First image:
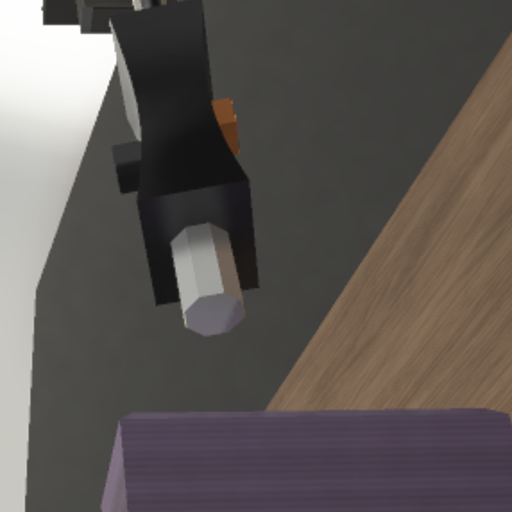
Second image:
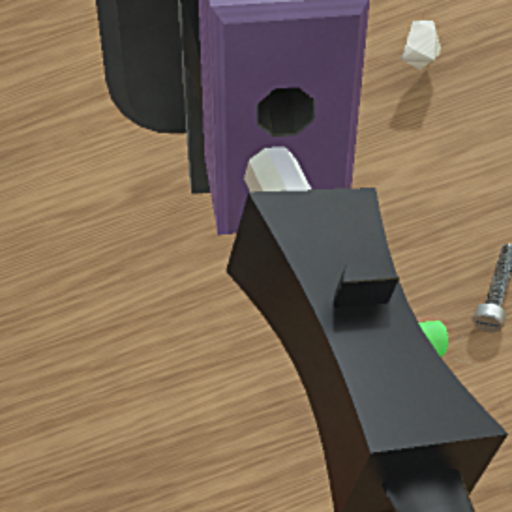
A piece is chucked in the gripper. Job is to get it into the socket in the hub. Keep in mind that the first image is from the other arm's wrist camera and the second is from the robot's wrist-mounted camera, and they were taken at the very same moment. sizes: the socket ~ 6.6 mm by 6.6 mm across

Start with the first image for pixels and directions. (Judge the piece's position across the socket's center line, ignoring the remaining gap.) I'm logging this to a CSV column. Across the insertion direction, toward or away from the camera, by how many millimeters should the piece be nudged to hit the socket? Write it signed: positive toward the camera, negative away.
-5

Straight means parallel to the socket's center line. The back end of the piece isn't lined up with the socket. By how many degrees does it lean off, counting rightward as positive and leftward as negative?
-2°

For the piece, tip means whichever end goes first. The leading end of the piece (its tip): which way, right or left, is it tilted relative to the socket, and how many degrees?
Right, 2°

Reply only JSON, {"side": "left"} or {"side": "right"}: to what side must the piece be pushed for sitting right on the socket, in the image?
{"side": "right"}

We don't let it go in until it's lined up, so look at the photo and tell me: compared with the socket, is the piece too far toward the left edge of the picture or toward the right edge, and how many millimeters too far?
Toward the left edge, 2 mm

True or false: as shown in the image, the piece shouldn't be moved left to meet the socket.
True

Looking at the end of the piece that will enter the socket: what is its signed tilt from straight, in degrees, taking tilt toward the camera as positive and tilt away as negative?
11°
